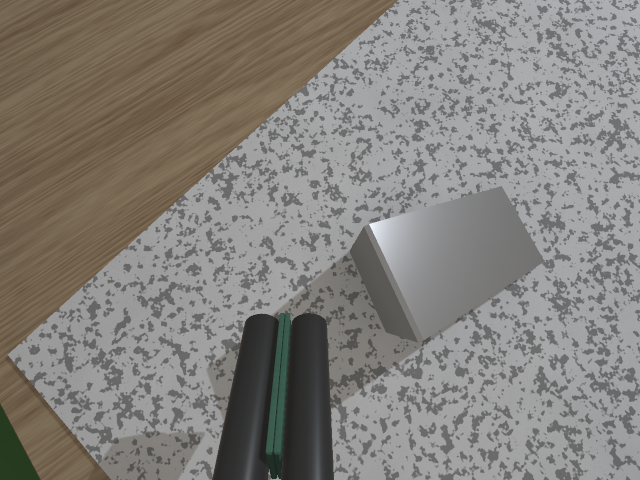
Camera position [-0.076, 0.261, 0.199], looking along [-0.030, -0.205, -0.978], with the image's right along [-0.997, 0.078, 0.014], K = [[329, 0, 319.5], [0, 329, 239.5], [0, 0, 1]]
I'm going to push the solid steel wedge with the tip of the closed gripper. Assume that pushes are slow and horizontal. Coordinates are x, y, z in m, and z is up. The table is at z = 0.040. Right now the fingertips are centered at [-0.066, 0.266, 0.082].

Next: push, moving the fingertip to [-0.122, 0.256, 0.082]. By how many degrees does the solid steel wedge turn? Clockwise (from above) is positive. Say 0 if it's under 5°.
-20
